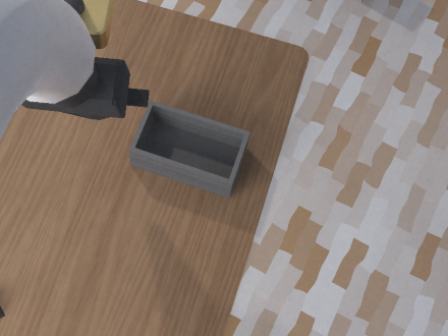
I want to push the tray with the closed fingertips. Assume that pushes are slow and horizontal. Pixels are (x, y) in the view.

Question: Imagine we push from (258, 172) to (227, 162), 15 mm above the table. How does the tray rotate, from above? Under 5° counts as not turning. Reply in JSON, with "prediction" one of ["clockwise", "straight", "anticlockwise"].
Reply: {"prediction": "straight"}
